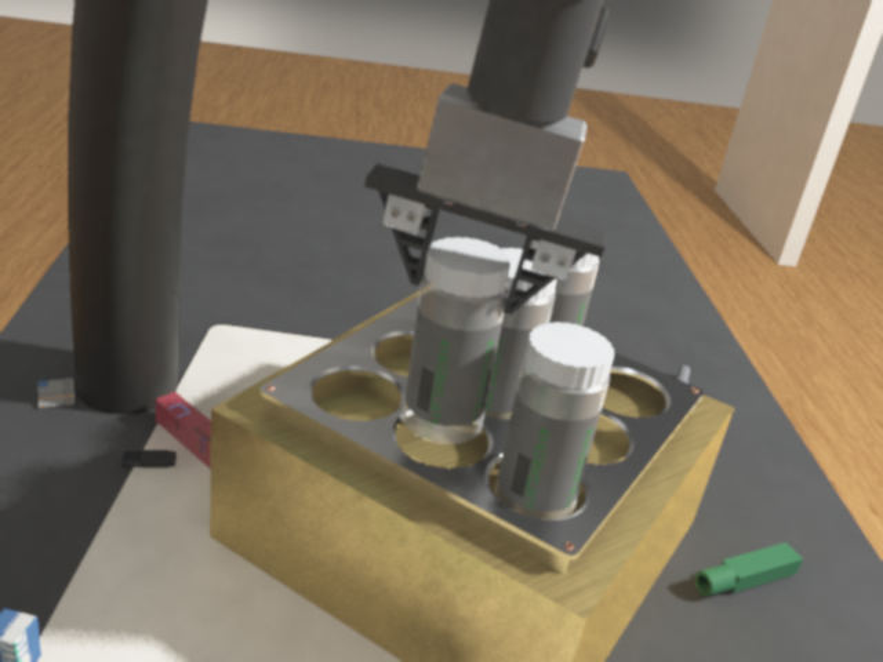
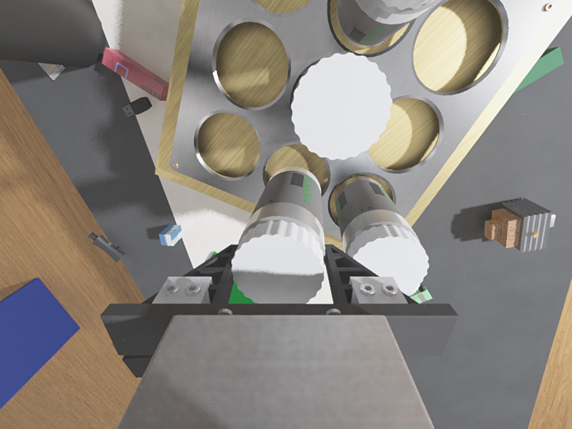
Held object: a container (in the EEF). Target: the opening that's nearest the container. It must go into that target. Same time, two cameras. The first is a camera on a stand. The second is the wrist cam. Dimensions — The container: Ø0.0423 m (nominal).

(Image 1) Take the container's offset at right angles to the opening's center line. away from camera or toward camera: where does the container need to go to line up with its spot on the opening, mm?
away from camera, 8.1 mm
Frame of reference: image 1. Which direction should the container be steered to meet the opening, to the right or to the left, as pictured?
It should be steered to the right.
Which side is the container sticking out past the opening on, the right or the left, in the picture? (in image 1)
left
